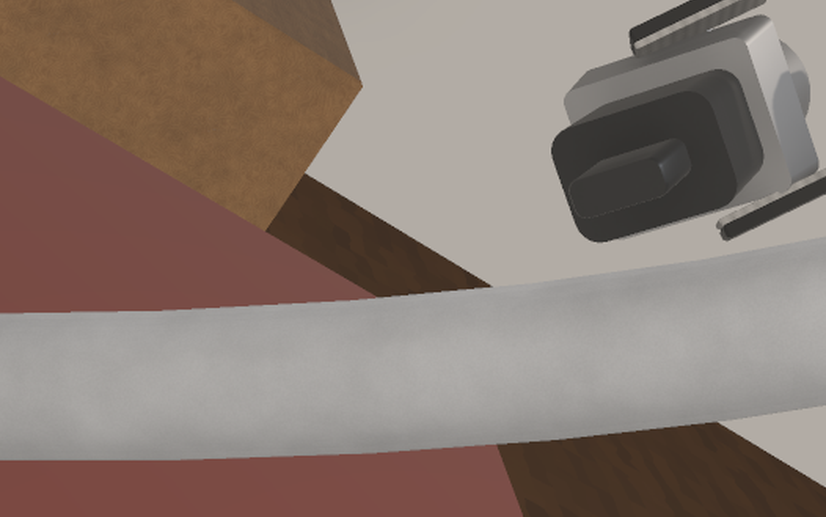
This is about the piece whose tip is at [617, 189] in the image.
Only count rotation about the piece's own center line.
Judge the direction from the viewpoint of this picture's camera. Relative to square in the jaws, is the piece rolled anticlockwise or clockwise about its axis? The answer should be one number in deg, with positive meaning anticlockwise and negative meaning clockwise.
-10
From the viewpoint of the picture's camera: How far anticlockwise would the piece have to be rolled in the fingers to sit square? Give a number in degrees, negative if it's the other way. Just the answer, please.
+10
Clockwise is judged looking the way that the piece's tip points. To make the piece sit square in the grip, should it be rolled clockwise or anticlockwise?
Clockwise
